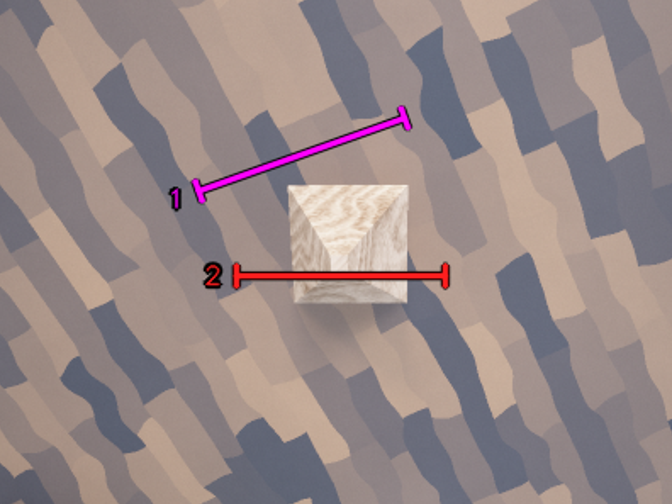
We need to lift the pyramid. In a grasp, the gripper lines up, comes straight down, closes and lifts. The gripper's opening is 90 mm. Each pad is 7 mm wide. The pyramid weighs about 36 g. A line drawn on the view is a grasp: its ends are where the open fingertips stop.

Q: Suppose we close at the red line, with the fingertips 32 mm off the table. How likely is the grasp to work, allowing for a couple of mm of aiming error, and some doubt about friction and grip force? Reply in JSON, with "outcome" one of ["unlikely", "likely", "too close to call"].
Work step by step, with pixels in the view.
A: Open fingertips: (236, 275) and (445, 275)
Way in: clear.
The fingers overlap it by 17 mm from their tips.
Width at the pads: 24 mm
Once gripped, the pads press on it about 25° from head-on.
Weight: about 36 g
Center of mass: (346, 250), 8 mm horizontally from the middle of where it's gripped
The pads can hold that.
Answer: {"outcome": "likely"}
